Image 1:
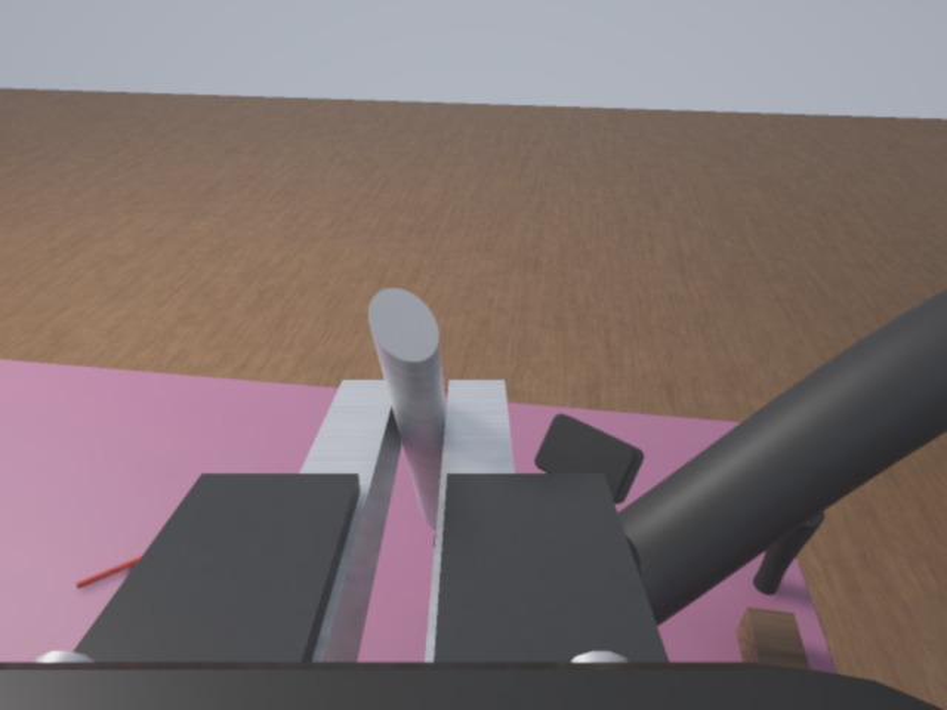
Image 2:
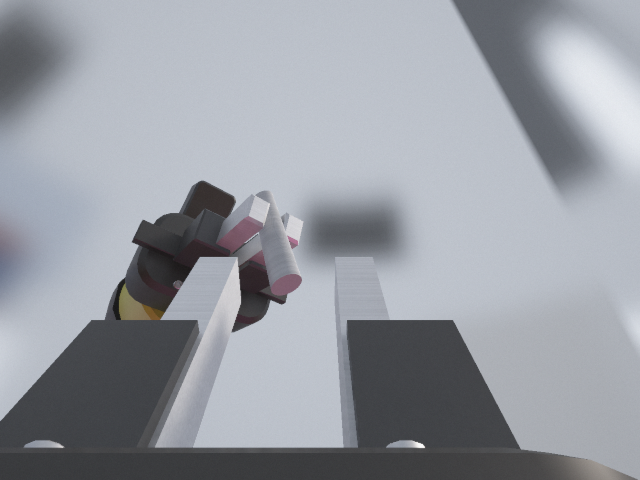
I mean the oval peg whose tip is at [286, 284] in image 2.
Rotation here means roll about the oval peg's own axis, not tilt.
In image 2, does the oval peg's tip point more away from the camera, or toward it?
toward
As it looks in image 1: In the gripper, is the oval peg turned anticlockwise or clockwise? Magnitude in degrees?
anticlockwise, 31°
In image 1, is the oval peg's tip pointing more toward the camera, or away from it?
away
